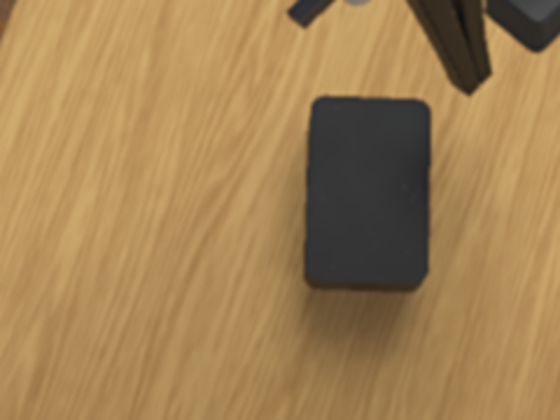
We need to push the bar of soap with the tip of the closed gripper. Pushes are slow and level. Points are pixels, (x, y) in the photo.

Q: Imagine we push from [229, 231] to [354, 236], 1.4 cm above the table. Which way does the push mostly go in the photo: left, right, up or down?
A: right

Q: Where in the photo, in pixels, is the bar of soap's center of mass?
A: [366, 194]

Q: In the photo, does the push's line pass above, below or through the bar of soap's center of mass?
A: Below it

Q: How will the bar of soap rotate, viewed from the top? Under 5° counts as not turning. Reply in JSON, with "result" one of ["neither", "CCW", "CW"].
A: {"result": "CCW"}
